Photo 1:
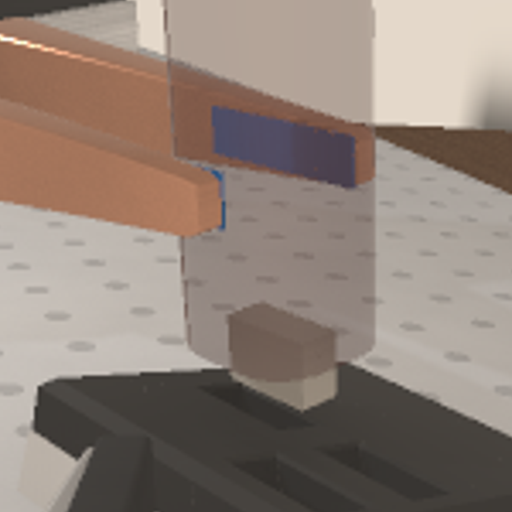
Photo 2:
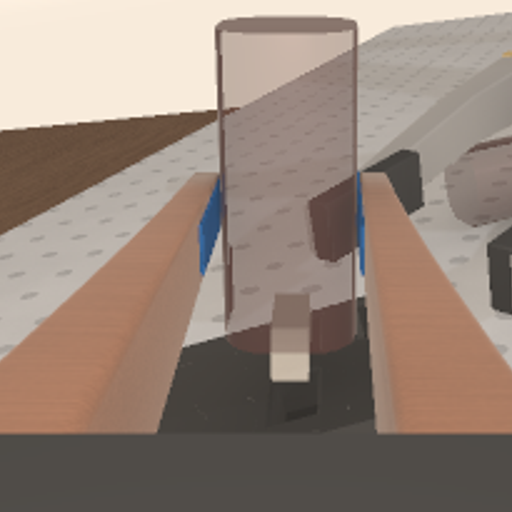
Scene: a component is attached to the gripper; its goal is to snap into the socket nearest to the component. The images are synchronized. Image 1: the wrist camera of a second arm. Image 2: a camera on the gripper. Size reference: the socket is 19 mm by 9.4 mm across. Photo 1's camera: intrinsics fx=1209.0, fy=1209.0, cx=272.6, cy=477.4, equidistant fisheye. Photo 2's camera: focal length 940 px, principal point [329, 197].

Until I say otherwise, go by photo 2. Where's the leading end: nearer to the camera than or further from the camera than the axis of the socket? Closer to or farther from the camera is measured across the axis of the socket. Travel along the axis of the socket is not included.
further
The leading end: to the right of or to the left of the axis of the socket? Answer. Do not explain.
right
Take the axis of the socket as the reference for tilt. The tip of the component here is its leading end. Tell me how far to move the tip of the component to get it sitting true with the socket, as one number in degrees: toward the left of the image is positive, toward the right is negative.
-16°
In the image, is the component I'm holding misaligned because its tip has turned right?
No
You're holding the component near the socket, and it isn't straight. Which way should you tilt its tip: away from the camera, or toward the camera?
toward
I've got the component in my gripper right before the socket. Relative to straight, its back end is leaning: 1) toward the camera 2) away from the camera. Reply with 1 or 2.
1
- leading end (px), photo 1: [283, 387]
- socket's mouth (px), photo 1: [260, 405]
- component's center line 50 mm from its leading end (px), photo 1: [270, 68]
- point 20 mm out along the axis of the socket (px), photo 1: [284, 284]
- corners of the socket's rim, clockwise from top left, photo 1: [200, 387], [242, 384], [321, 423], [278, 428]
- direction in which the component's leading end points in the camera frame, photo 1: [0.04, 0.86, 0.51]
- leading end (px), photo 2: [291, 361]
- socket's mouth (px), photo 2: [294, 394]
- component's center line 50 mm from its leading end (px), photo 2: [288, 112]
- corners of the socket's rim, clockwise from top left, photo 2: [274, 378], [318, 366], [316, 412], [268, 425]
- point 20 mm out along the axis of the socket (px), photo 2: [262, 302]
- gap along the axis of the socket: 4.7 mm
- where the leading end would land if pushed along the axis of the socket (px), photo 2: [299, 382]
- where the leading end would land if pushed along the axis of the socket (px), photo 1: [277, 416]
